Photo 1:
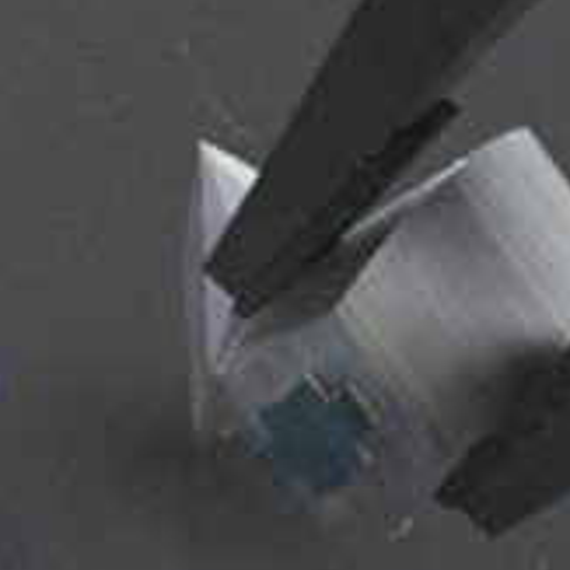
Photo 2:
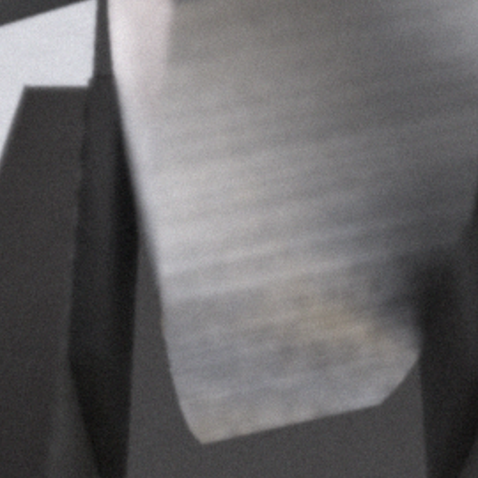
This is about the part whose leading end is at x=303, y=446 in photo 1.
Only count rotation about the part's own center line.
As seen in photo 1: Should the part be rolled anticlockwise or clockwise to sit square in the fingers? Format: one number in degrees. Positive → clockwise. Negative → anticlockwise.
-13

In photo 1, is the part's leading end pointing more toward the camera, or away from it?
toward

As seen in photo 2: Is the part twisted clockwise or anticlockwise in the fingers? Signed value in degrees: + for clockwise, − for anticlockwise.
-13
